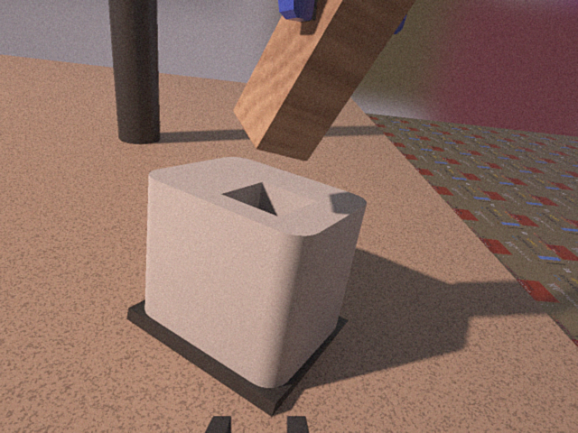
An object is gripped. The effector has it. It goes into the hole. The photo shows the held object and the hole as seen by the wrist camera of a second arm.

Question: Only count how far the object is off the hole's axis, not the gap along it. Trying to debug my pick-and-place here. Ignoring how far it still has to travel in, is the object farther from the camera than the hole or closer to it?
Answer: Closer
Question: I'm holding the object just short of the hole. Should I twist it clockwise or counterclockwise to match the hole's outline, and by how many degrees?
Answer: Counterclockwise, 25 degrees.
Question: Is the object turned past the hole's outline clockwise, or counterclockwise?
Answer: clockwise
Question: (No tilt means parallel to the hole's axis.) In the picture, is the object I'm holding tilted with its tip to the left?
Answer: Yes
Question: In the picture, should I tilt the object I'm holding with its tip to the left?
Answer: No
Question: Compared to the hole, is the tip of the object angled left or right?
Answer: Left.
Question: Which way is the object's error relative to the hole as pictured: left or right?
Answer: Left
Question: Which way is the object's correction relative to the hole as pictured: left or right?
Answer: Right
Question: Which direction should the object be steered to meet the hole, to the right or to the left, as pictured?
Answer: It should be steered to the right.
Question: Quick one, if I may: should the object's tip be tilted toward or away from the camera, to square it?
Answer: Toward
